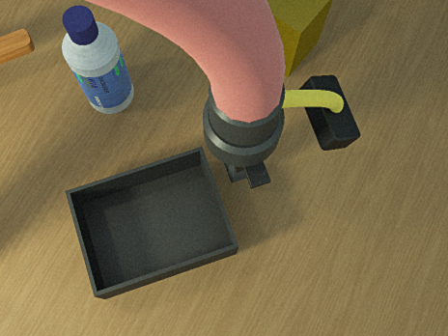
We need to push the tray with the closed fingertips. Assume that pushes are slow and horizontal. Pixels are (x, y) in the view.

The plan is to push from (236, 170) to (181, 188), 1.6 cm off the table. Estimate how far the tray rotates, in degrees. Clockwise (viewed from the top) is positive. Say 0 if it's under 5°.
-8
